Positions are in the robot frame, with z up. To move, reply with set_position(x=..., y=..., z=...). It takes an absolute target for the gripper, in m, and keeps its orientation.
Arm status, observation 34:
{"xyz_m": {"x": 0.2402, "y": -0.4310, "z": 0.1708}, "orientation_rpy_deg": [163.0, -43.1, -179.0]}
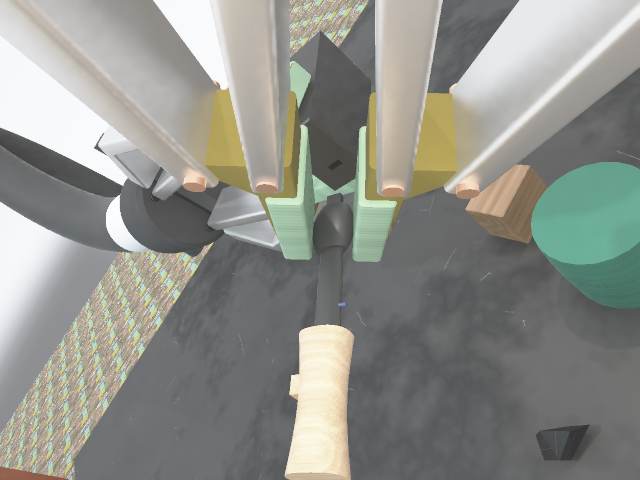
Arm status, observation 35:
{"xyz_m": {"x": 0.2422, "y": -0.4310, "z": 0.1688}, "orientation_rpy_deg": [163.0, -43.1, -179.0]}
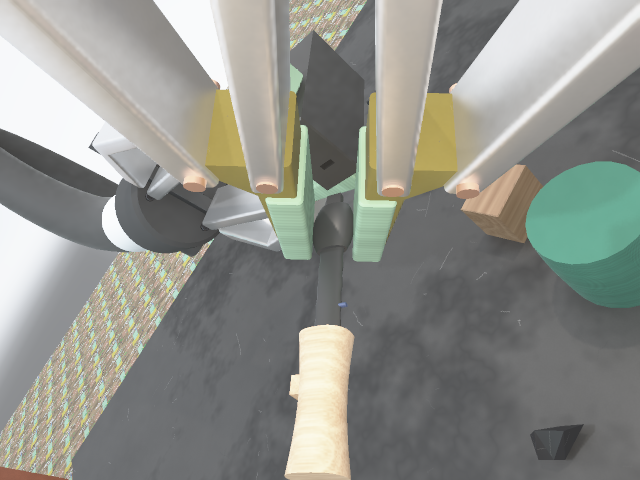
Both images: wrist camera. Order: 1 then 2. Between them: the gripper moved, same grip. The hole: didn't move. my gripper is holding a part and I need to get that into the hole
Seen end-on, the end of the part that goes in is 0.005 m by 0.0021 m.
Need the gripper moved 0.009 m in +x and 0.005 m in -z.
set_position(x=0.2512, y=-0.4310, z=0.1638)
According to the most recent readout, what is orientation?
[163.0, -43.1, -179.0]
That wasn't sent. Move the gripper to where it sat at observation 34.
set_position(x=0.2402, y=-0.4310, z=0.1708)
